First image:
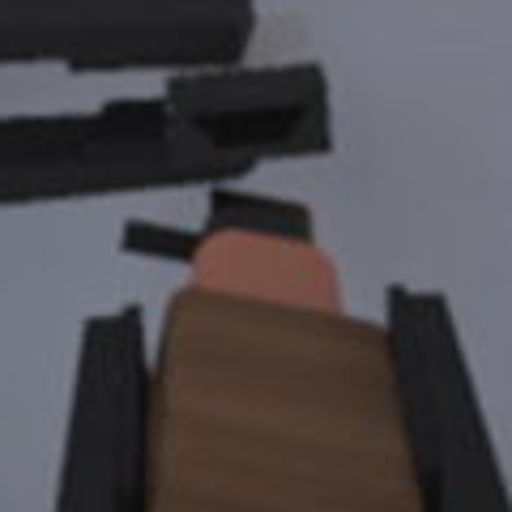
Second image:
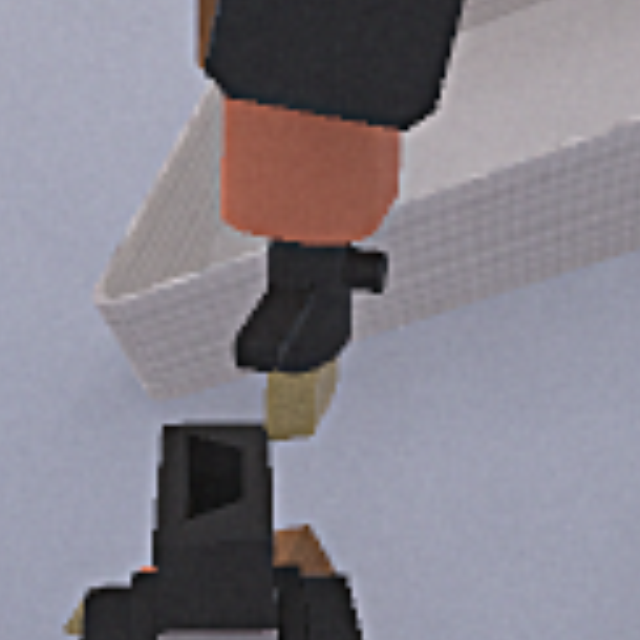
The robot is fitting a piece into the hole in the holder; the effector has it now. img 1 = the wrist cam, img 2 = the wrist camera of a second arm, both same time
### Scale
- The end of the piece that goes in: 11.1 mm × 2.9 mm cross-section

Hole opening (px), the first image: (250,127)
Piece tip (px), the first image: (256,204)
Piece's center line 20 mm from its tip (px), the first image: (264,312)
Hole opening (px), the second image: (214,474)
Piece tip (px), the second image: (306,413)
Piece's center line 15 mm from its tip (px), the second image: (311,211)
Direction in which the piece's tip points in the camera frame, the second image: [-0.01, 0.98, 0.20]
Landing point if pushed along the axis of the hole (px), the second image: (308,473)
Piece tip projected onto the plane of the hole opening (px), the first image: (252,186)
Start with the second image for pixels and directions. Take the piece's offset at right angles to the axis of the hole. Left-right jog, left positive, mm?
6.7 mm
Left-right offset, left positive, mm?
-6.7 mm
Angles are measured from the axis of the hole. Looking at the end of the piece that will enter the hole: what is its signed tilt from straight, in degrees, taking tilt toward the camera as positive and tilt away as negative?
-3.3°
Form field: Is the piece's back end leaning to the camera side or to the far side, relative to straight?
The back end leans 3.3° to the camera side.
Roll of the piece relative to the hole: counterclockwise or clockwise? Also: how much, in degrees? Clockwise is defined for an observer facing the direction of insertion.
16.5° clockwise
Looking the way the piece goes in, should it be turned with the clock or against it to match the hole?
Against it
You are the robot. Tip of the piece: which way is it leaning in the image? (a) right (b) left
b
